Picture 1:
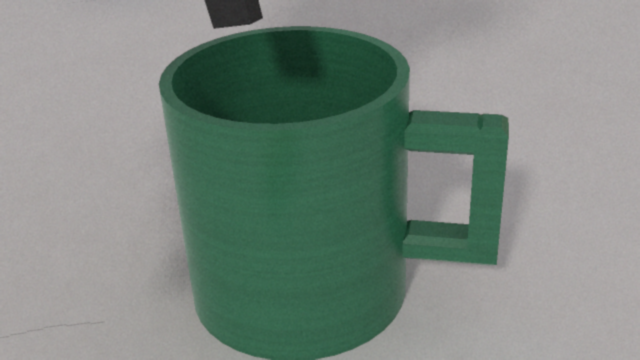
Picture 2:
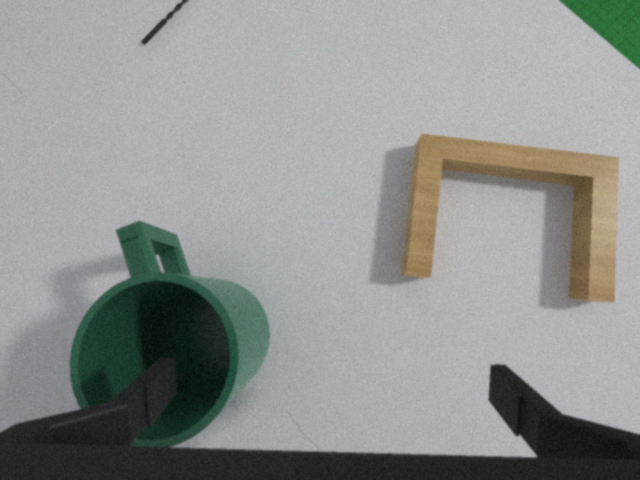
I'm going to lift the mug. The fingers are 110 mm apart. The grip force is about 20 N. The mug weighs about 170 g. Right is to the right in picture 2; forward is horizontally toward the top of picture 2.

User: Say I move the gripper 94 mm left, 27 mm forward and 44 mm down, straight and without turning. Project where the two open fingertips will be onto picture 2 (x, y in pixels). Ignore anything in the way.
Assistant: (29, 296) and (250, 299)

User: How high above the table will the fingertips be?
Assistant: 51 mm

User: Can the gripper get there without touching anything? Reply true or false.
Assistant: false
